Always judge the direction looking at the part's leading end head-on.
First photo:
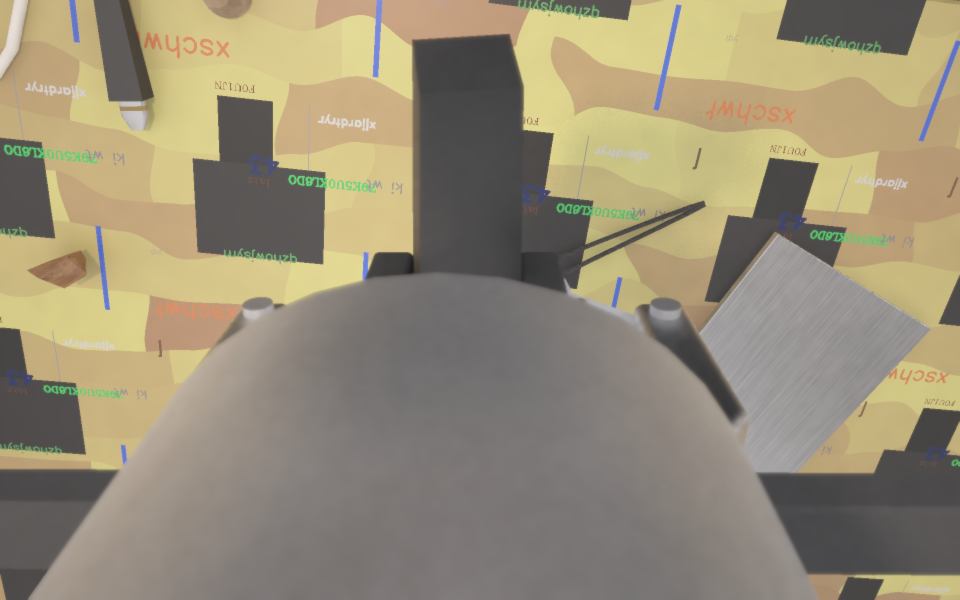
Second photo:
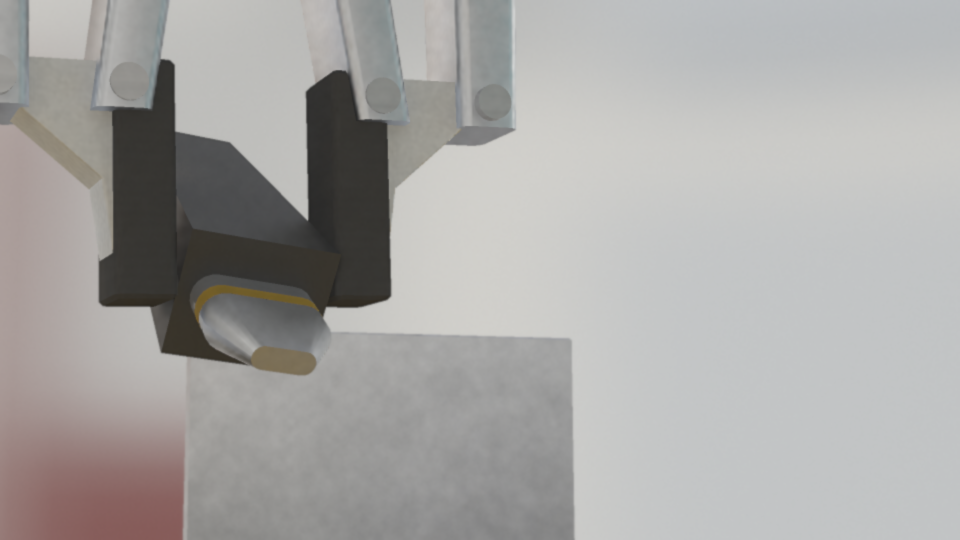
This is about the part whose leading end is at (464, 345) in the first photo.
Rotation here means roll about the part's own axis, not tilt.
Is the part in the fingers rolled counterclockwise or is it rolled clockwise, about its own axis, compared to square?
Clockwise
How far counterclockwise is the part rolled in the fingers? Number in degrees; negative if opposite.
-8
